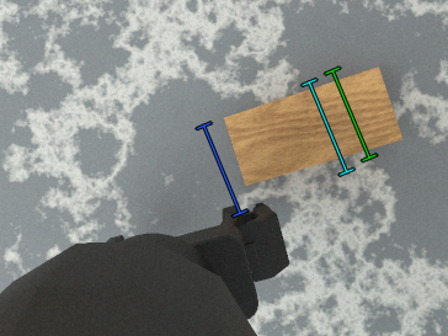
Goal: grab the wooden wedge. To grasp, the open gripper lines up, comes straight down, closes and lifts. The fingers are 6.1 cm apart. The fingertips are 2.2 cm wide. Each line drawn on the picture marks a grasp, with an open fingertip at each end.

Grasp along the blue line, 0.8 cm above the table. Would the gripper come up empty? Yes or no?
Yes
